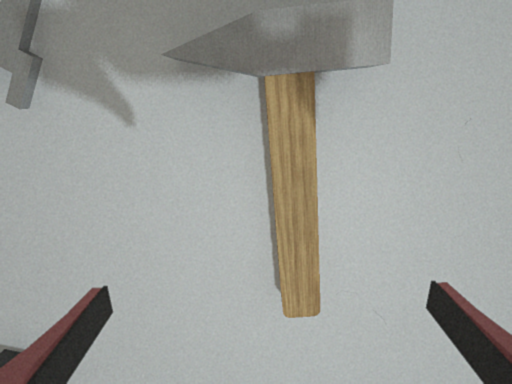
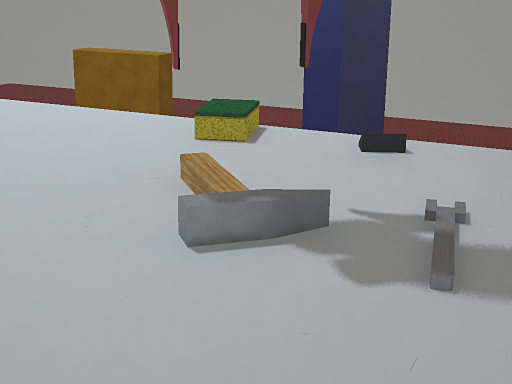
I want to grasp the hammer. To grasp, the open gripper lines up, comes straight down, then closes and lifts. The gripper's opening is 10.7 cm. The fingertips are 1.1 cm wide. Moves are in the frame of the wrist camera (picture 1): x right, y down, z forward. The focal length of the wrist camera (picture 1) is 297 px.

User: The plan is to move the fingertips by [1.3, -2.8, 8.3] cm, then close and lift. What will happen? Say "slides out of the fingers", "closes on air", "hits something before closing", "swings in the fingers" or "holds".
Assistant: closes on air

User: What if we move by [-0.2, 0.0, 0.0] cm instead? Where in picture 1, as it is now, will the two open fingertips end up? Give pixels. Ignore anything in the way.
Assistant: [103, 297] and [420, 293]

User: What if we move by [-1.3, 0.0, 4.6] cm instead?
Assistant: [130, 265] and [347, 261]

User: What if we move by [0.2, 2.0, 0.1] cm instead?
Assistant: [118, 354] and [431, 351]

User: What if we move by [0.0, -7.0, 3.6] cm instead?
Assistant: [149, 119] and [381, 113]

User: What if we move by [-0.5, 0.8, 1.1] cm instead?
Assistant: [111, 308] and [396, 304]

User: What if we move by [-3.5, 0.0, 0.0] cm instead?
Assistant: [9, 298] and [324, 294]
